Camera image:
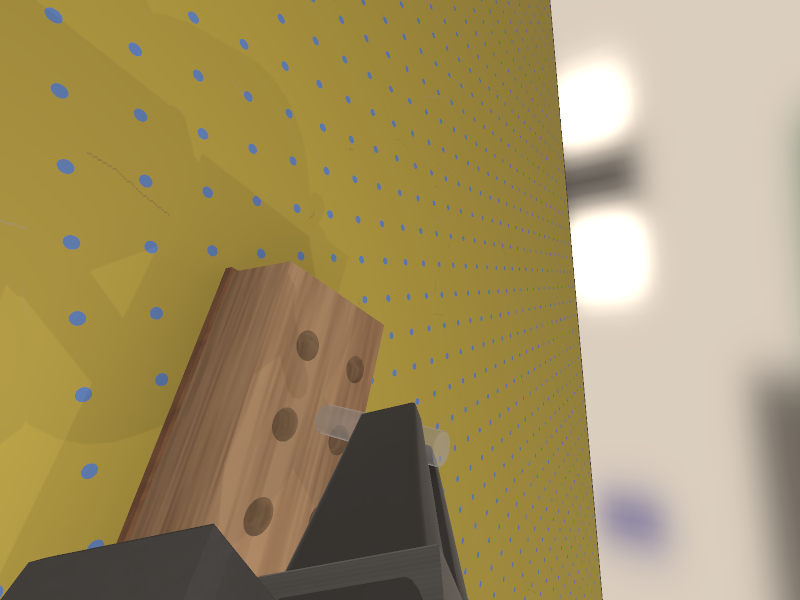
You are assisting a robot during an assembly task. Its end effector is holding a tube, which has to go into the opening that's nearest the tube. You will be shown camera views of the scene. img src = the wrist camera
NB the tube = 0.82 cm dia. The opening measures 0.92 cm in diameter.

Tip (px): (324, 418)
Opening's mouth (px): (285, 424)
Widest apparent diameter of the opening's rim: 35 px
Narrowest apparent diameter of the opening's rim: 25 px
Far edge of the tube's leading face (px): (332, 419)
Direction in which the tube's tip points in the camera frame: [-0.82, -0.03, 0.57]

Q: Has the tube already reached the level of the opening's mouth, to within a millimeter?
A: No
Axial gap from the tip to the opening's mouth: 7.9 mm
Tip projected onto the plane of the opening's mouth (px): (304, 416)
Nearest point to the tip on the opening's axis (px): (305, 427)

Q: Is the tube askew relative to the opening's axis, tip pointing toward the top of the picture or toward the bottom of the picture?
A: Up

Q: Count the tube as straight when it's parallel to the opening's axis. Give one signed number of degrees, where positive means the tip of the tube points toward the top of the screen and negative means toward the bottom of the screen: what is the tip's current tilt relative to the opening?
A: 6

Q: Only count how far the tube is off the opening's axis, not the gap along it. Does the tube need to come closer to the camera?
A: Yes.

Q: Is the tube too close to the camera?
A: No.
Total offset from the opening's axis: 7.3 mm
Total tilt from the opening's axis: 6°
